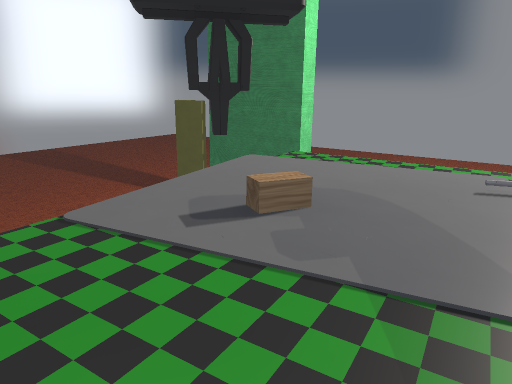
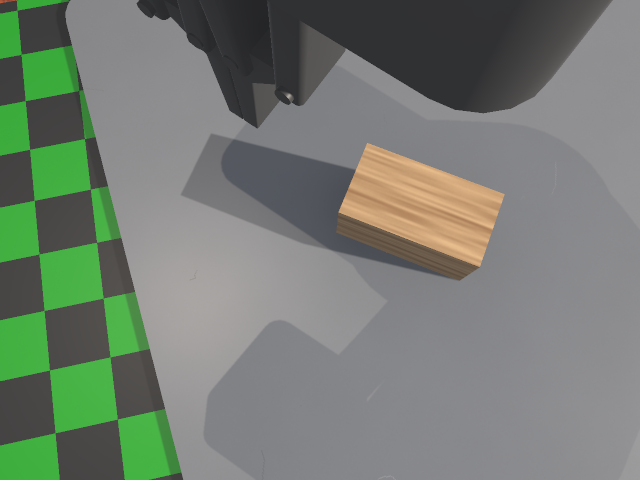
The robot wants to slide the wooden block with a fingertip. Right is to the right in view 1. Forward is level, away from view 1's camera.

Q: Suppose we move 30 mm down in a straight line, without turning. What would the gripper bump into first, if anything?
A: Nothing
